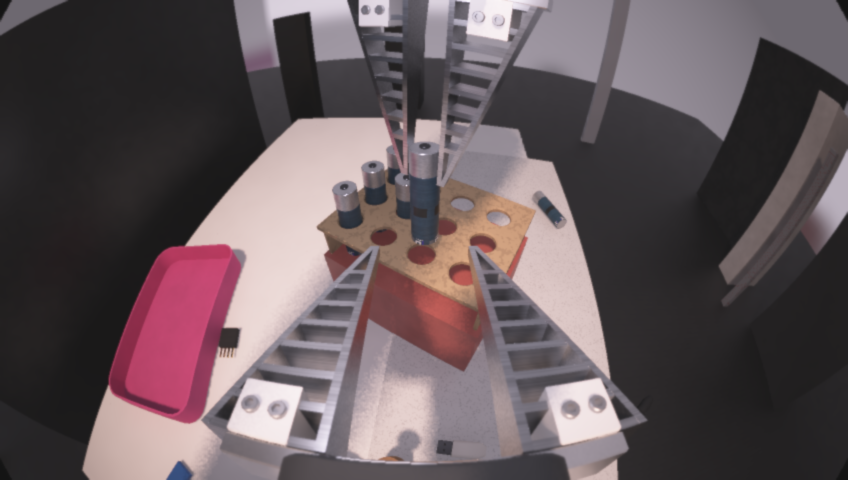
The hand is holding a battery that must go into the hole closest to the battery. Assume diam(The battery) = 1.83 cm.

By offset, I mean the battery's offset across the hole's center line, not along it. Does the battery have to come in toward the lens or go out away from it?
in
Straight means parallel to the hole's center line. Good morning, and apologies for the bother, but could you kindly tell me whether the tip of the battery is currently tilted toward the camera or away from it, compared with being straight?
Toward
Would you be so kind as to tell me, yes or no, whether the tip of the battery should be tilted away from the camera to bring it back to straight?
Yes
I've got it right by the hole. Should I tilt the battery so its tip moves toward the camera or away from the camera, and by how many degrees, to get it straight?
Tip away from the camera, 4.5°
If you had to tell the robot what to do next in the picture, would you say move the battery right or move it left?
I'd say move it left.
